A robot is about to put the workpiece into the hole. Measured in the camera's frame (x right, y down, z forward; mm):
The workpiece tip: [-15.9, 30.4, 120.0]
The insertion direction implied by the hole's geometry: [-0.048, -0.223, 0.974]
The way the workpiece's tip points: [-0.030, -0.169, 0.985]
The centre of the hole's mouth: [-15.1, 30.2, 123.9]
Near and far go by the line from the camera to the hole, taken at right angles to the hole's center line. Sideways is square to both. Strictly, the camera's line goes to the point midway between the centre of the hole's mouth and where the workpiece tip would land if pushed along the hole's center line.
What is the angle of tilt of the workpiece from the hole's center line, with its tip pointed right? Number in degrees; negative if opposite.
2
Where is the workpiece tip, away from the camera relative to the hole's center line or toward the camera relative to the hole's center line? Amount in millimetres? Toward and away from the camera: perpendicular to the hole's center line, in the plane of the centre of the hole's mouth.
0.5 mm toward
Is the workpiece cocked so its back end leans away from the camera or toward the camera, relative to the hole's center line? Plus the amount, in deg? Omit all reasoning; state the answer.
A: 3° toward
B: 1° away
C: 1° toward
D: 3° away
A
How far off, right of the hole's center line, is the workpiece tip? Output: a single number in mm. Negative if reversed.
-1.1
